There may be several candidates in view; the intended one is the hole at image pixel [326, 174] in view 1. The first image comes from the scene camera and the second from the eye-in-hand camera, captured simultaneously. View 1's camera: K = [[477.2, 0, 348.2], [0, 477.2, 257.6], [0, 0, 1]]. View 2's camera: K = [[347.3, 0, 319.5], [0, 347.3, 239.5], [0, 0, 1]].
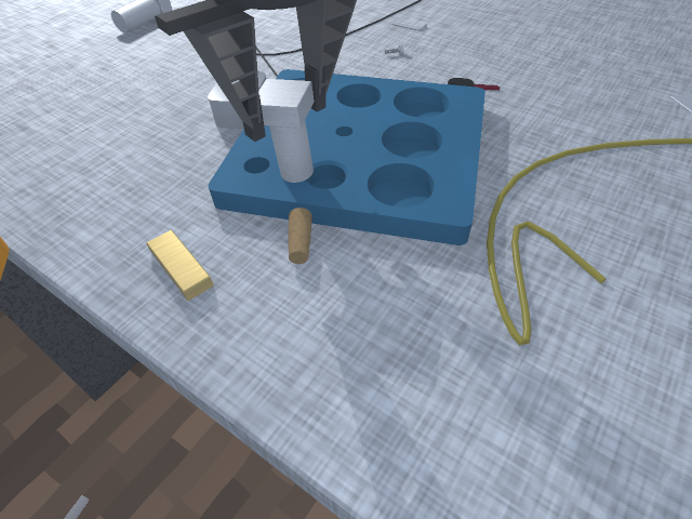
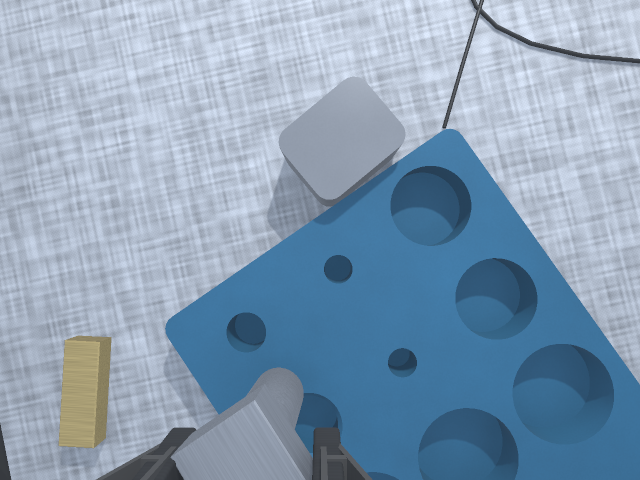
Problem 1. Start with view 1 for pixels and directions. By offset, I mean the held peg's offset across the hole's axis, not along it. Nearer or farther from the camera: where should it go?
nearer

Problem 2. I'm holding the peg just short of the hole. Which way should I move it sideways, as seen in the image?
Right.

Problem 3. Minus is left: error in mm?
-20 mm

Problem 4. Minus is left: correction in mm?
20 mm

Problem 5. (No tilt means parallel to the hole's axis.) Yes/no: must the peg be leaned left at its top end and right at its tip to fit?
no

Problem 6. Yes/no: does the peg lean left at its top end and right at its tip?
yes
